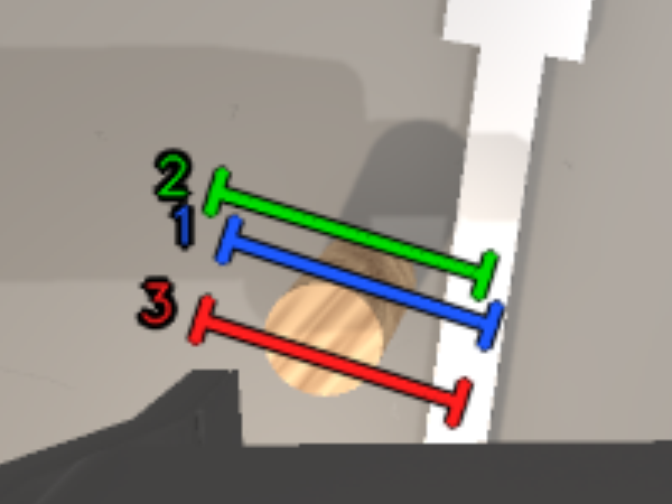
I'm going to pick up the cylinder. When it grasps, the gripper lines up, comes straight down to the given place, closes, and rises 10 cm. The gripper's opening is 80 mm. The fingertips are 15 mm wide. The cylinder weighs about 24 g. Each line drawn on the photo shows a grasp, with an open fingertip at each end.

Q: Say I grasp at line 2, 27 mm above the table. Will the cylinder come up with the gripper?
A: No
